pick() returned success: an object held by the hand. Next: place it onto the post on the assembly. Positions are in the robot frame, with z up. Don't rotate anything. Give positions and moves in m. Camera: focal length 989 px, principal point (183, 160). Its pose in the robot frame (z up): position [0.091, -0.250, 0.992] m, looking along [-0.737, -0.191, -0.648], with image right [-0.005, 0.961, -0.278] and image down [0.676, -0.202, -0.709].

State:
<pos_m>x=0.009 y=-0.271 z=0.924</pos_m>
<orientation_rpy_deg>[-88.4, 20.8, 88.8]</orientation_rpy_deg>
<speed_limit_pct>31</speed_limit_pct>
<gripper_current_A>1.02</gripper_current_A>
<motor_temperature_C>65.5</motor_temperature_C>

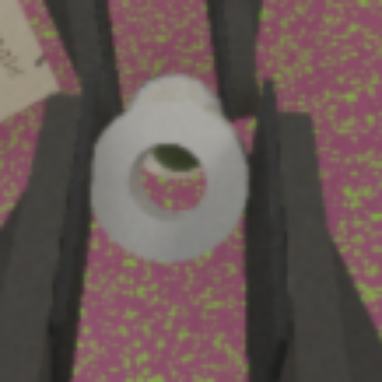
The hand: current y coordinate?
-0.271
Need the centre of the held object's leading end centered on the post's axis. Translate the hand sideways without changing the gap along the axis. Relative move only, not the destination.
x=-0.002 y=0.001 z=0.003
